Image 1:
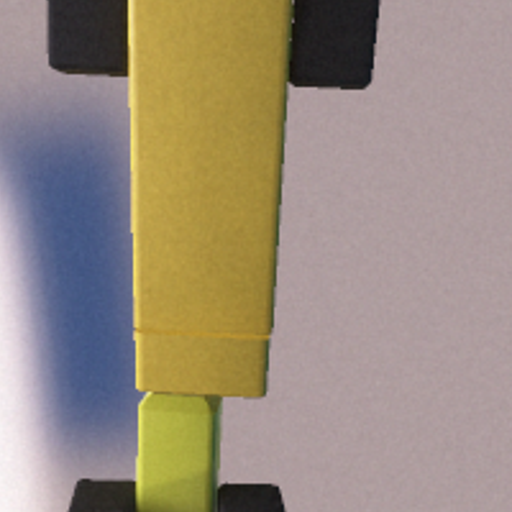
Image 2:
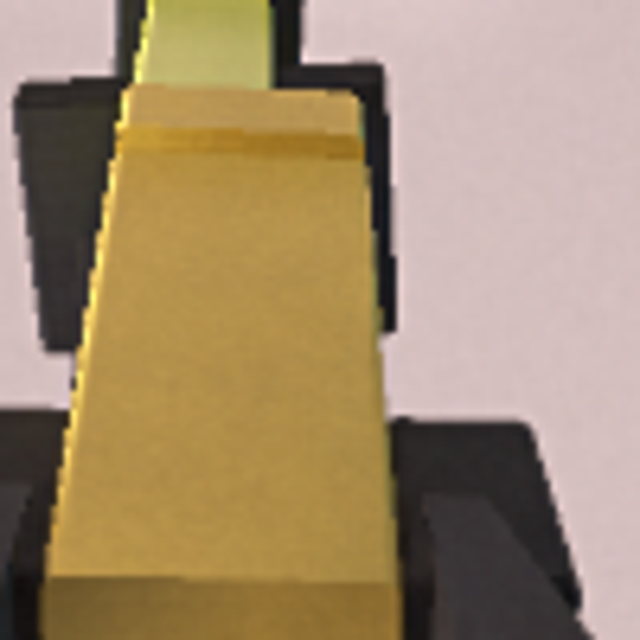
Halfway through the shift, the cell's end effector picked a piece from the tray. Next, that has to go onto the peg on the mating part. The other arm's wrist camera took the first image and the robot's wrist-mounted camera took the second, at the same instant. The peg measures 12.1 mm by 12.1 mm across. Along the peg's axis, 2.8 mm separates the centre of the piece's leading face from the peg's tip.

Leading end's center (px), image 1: (205, 372)
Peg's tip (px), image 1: (181, 388)
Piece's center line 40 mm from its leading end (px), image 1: (212, 80)
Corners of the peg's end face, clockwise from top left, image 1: (157, 379), (214, 383), (208, 399), (147, 394)
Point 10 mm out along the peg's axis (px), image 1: (183, 324)
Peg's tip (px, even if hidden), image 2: (197, 180)
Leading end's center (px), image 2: (240, 196)
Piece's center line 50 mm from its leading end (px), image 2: (227, 526)
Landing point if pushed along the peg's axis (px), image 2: (241, 185)
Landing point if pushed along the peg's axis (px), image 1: (205, 390)
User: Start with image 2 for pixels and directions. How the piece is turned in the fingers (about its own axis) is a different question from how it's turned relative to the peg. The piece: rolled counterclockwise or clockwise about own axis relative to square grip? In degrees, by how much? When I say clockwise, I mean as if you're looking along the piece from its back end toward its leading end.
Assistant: 0 degrees
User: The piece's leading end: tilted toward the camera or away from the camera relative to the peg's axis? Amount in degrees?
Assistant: Toward, 6 degrees
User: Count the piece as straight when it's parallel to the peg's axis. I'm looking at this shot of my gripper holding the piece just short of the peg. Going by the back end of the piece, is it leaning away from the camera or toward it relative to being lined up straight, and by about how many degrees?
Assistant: Away from the camera, 6°
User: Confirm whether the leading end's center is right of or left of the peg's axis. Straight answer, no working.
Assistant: Right
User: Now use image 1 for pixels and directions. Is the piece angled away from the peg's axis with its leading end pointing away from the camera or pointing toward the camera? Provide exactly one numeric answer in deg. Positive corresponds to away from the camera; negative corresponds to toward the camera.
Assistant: 6
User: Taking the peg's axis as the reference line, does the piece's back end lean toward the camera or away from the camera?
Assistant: Toward
